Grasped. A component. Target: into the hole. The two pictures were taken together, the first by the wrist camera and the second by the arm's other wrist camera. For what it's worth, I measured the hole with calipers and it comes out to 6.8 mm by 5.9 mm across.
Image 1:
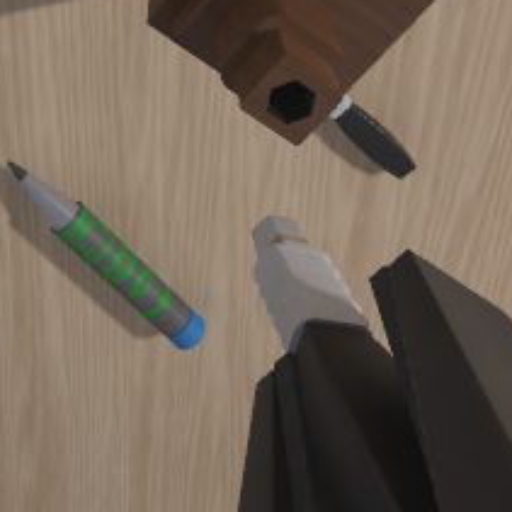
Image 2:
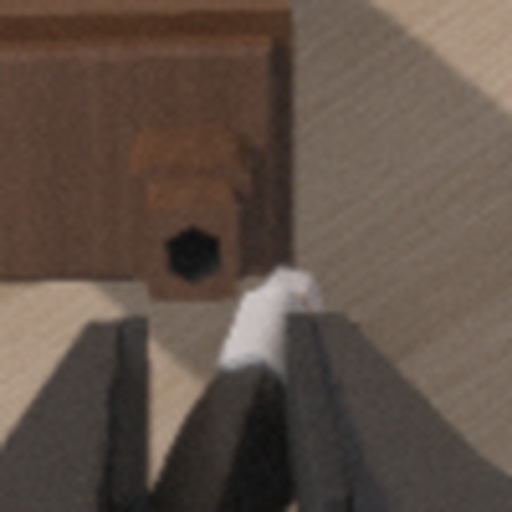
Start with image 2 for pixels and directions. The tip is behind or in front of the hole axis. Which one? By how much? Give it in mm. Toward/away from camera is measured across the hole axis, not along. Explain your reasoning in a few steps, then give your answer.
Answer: Image 2: tip at (291, 295), hole at (193, 255)
Image 1: tip at (274, 234), hole at (291, 102)
Let g be the gap along the axis, d the offset away from image 2's camera, and s the offset to the right in image 2
s ≈ 9.1 mm
In image 2 it looks 4.2 mm out along the axis: 0.37 g + 0.93 d - 0.07 s = 4.2
In image 1 it looks 14.5 mm out along the axis: 0.5 g - 0.63 d + 0.6 s = 14.5
Solving: g = 16.4 mm, d = -1.3 mm
Answer: 1.3 mm in front

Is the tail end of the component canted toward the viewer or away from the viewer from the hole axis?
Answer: Toward

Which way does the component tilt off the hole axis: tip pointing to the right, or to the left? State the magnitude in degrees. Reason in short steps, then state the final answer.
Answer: Tip at (291, 295)
30 mm back along its center line: (238, 454)
If it were straight, that would be at (326, 459)
The difference has a component of 85.9 px to the left
At about 13.58 px/mm, that's 85.9 / 13.58 = 6.3 mm
Its tail end leans asin(6.3 / 30) = 12° that way, so its tip points to the right
Answer: 12° right

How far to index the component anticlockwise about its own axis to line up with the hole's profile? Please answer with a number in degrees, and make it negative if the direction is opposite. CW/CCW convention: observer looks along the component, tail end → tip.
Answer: -21

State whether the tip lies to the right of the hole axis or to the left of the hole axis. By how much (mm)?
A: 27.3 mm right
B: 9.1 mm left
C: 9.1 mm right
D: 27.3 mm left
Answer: C

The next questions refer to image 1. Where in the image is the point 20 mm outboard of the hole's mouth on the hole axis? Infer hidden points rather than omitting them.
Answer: (314, 191)

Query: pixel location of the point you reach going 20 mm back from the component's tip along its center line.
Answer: (327, 336)

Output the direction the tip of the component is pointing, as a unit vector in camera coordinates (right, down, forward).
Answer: [-0.10, -0.31, 0.95]

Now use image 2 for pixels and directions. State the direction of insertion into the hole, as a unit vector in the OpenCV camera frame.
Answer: [-0.03, -0.21, 0.98]

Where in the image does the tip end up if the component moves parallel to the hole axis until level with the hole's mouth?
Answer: (277, 231)

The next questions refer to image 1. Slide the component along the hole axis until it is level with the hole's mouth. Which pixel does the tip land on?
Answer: (261, 157)
